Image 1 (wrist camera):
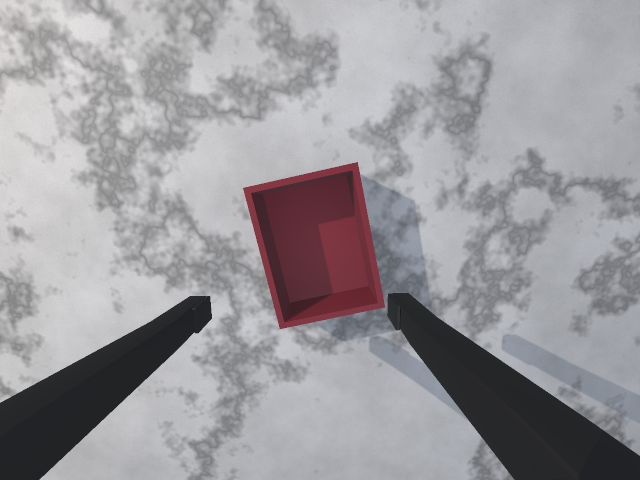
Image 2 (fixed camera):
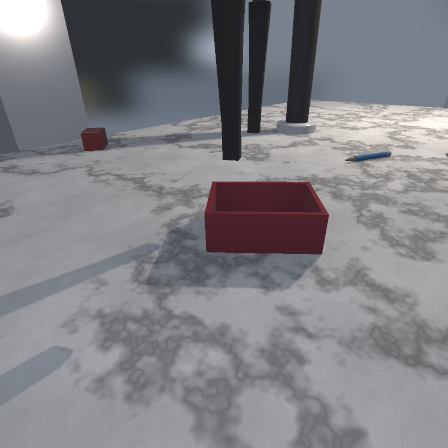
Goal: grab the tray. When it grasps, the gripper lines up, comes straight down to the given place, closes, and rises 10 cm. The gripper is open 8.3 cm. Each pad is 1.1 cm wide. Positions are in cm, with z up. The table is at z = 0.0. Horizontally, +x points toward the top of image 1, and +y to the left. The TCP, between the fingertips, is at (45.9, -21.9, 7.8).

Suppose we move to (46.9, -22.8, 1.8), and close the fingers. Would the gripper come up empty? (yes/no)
no

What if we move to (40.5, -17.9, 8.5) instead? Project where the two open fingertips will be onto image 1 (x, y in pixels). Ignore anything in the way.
(130, 419) and (304, 417)

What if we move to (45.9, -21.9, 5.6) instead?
(228, 290) and (376, 288)

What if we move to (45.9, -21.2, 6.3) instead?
(210, 295) and (366, 292)

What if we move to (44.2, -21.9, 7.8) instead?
(213, 339) and (385, 336)
